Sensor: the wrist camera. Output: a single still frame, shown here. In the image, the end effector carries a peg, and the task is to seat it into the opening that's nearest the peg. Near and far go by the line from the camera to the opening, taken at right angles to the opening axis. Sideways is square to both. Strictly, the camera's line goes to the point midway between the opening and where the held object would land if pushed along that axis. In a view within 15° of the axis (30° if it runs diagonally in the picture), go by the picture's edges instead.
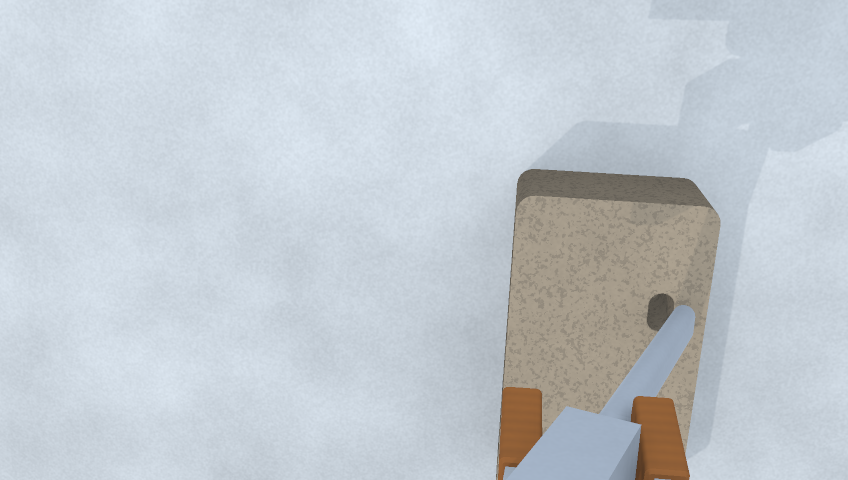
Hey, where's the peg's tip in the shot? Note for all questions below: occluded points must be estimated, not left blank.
(683, 322)
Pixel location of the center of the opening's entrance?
(660, 312)
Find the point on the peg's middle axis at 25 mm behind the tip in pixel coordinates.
(655, 365)
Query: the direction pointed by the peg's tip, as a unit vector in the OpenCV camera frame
[0.46, -0.22, 0.86]
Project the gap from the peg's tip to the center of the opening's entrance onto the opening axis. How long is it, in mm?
1 mm
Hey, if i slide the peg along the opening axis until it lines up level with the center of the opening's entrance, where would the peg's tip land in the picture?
(682, 319)
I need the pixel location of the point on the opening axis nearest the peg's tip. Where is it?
(661, 315)
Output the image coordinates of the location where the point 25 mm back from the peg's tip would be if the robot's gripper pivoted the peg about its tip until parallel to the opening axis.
(708, 380)
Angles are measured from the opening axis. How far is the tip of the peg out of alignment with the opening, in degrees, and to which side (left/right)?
17 degrees, right
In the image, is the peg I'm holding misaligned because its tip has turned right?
Yes
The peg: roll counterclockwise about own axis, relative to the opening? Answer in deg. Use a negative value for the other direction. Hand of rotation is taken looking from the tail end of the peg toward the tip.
+1
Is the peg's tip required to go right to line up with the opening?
No
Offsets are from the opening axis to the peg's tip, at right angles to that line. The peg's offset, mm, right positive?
3 mm
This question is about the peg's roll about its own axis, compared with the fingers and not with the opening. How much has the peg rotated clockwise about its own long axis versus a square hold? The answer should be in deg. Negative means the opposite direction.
+1
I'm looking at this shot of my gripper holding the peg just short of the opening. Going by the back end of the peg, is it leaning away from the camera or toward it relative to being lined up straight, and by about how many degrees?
Toward the camera, 13°
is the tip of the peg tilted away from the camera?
yes
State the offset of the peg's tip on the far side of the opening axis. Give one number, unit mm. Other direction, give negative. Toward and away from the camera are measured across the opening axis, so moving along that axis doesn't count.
+3
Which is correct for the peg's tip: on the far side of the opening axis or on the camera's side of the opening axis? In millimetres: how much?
3 mm to the far side
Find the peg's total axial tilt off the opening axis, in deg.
21
